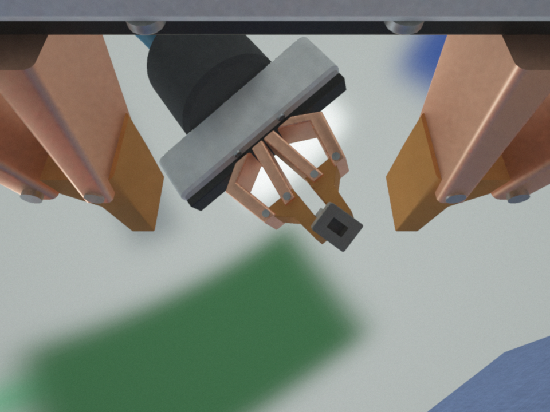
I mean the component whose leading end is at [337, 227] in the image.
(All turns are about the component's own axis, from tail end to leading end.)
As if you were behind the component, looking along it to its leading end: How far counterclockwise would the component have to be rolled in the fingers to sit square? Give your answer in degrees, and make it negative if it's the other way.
15

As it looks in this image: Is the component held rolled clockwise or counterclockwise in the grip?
Counterclockwise
